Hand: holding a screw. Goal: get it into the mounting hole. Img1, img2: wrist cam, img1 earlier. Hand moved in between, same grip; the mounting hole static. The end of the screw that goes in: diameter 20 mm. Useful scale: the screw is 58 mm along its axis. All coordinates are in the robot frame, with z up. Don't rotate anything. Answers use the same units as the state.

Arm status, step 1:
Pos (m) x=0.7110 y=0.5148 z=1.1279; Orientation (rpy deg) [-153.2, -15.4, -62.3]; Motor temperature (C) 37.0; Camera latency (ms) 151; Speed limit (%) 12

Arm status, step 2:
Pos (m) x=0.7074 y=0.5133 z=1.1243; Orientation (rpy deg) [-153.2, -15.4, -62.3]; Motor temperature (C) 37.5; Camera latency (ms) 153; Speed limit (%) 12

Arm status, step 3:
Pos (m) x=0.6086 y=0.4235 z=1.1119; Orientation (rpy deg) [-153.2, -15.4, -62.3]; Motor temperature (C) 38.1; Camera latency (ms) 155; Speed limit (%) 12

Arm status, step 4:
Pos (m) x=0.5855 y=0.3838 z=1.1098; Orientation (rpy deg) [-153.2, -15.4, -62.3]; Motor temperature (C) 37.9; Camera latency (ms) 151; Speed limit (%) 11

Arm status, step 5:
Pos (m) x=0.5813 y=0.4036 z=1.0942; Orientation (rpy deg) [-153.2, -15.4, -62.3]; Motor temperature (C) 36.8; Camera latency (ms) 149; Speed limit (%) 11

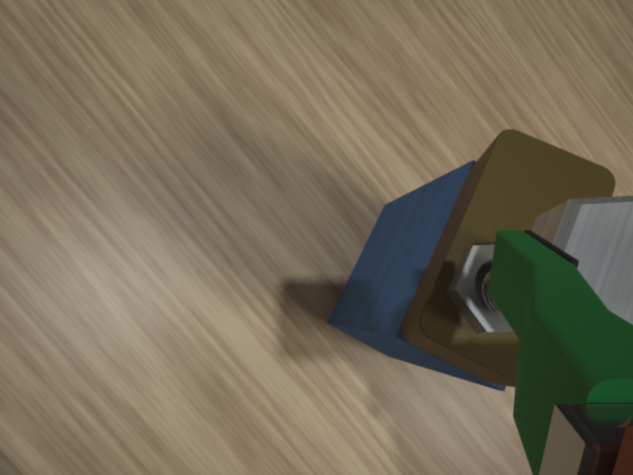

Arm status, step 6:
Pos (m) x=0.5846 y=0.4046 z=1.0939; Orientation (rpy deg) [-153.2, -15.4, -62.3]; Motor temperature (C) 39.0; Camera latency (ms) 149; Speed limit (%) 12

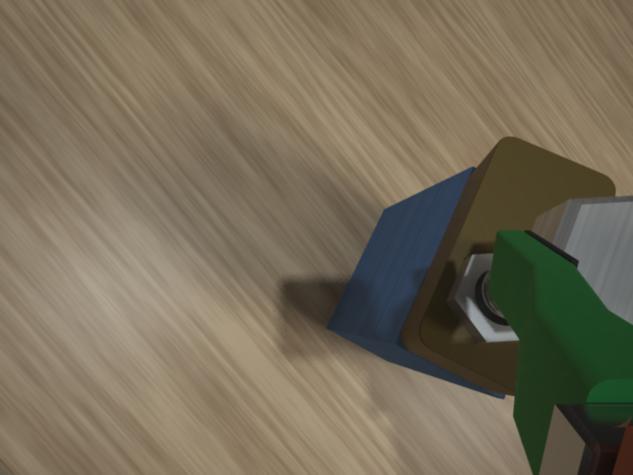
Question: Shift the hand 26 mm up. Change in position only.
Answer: x=0.0000 y=0.0000 z=0.0260

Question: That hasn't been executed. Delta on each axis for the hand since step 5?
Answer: x=0.0033 y=0.0010 z=-0.0003

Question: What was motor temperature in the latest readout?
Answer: 39.0 C
